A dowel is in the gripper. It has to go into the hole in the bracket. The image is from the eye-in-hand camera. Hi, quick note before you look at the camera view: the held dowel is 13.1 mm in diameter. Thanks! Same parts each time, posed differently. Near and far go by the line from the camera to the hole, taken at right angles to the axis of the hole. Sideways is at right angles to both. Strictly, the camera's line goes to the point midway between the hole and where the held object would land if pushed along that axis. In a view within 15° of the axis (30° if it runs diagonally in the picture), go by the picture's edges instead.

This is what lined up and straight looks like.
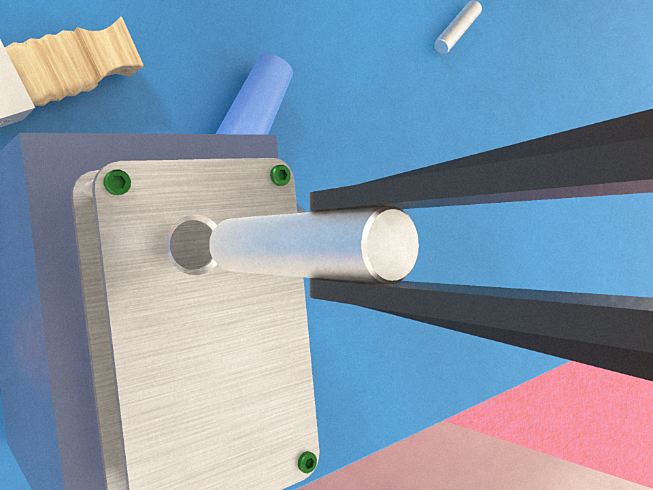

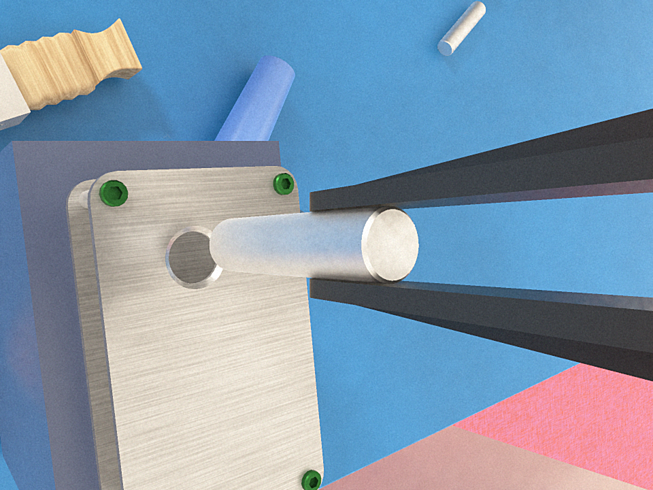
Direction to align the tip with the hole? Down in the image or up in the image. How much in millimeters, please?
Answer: down, 3.4 mm

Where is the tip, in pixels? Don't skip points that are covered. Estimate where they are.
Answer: (232, 244)

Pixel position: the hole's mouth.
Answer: (196, 257)

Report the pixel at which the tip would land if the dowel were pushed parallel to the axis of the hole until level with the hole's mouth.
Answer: (205, 244)

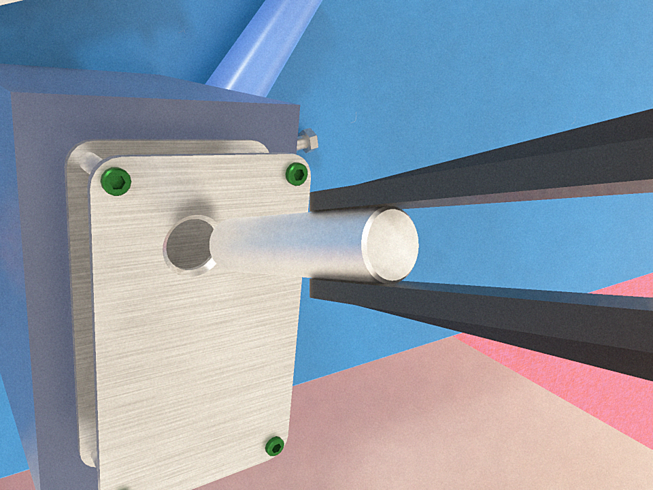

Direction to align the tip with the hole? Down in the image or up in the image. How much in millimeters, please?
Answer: down, 5.9 mm

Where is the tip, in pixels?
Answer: (232, 244)

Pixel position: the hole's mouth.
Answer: (194, 246)

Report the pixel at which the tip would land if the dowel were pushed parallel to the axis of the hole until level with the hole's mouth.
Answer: (212, 231)

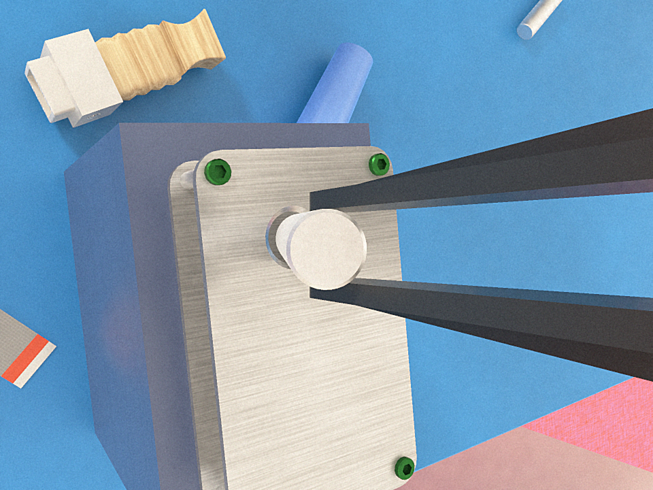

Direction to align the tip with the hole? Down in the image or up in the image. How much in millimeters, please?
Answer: up, 0.3 mm

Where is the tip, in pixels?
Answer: (300, 238)

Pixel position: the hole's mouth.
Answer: (294, 237)

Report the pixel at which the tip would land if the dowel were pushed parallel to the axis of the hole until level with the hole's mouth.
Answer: (294, 238)

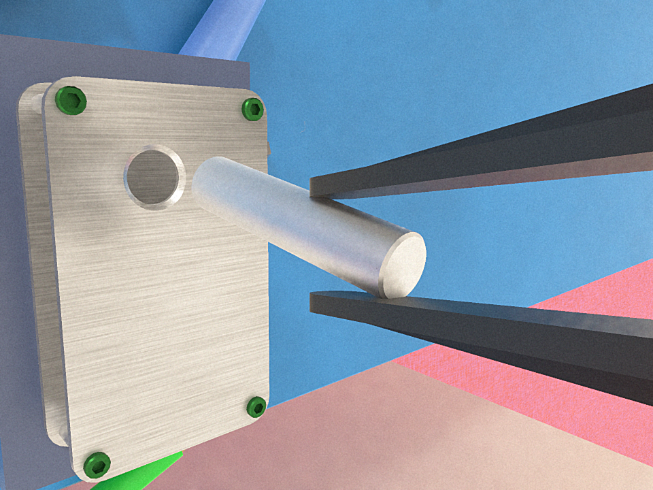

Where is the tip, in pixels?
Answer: (214, 183)

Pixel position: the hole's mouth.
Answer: (155, 177)

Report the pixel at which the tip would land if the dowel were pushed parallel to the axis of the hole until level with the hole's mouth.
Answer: (175, 177)

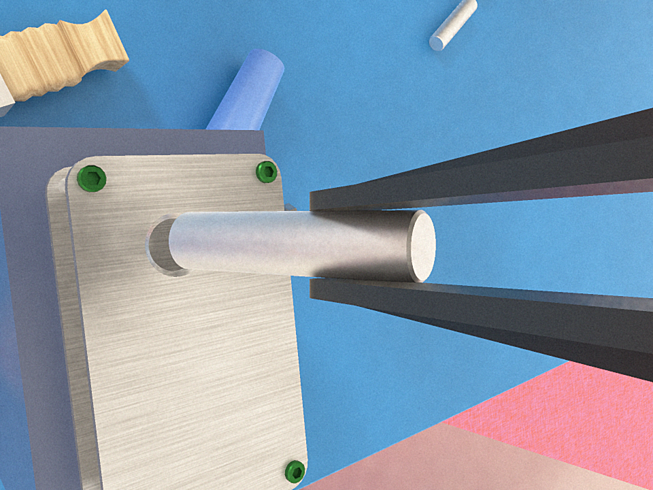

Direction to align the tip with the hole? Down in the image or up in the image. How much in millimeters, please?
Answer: down, 1.1 mm

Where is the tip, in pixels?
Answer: (188, 240)

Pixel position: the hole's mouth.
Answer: (176, 244)

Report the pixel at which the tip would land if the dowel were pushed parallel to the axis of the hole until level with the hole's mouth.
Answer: (155, 240)

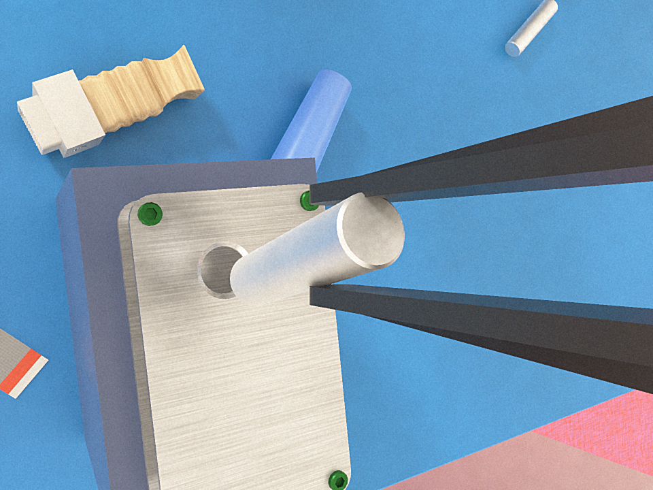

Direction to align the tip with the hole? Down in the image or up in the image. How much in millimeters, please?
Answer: up, 1.6 mm

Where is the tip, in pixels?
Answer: (254, 280)

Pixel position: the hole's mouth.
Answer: (225, 270)

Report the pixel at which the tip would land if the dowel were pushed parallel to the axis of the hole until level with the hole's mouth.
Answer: (223, 275)

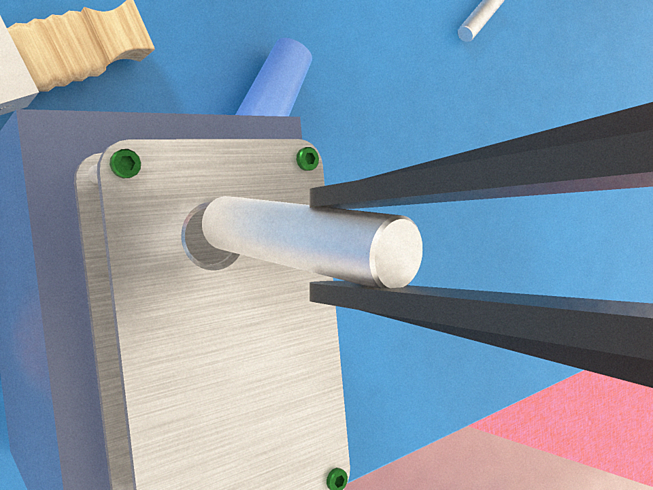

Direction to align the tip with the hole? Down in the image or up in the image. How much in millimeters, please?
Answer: down, 3.1 mm

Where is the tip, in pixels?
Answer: (224, 222)

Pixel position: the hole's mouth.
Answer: (214, 236)

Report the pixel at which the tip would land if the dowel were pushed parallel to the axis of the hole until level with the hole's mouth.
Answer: (220, 223)
